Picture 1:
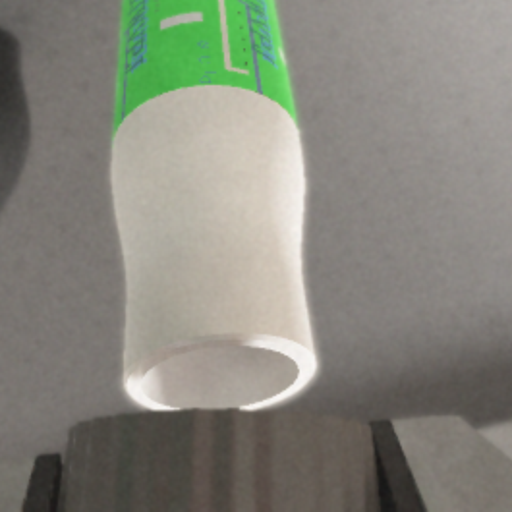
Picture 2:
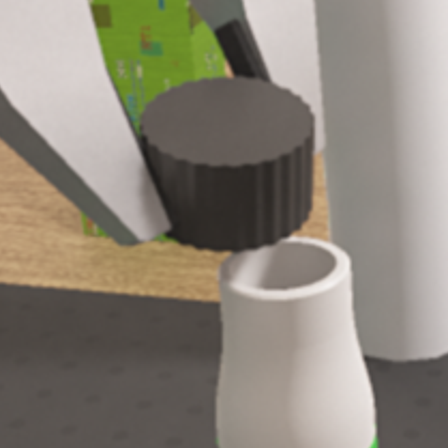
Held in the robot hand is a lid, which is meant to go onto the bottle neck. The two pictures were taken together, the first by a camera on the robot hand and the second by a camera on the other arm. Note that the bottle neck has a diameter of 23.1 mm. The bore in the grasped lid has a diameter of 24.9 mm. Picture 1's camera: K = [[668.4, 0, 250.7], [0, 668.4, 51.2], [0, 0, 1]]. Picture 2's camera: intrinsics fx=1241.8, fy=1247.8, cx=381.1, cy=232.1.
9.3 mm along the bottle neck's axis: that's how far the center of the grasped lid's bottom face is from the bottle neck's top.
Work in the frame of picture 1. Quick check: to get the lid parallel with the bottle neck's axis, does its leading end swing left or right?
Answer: left

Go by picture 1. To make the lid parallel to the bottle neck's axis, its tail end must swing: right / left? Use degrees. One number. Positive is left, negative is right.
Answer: -5

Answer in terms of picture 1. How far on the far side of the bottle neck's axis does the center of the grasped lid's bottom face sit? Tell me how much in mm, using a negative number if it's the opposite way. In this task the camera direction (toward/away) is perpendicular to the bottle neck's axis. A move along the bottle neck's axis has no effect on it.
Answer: -11.2

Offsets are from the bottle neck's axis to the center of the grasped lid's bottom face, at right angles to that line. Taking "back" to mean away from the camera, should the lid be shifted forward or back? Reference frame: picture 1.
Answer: back

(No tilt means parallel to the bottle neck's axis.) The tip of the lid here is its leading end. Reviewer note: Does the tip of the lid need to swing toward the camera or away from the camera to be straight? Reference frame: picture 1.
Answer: The tip needs to swing 10° away from the camera.

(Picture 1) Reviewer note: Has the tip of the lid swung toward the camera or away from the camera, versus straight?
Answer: The tip has swung 10° toward the camera.

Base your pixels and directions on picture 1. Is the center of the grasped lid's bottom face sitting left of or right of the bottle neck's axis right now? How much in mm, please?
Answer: left, 0.3 mm
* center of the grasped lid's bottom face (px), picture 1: (221, 433)
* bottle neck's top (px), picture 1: (220, 380)
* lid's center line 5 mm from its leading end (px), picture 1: (220, 495)
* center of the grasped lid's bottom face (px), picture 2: (229, 203)
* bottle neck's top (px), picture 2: (283, 265)
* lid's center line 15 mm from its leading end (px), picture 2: (228, 129)
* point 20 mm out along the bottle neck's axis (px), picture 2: (274, 158)
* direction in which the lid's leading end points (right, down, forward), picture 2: [-0.05, 0.81, 0.59]
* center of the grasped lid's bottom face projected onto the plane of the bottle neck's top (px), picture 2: (234, 250)
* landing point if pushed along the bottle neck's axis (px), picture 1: (215, 339)

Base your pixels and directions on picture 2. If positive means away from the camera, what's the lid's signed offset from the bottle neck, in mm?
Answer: +7.5 mm

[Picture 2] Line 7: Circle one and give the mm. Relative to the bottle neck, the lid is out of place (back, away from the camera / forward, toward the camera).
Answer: Back, away from the camera, 7.5 mm

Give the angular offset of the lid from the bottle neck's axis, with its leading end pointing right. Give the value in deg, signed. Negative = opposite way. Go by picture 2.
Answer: -4

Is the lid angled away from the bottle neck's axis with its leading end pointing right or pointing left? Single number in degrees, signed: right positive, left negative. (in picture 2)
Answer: -4
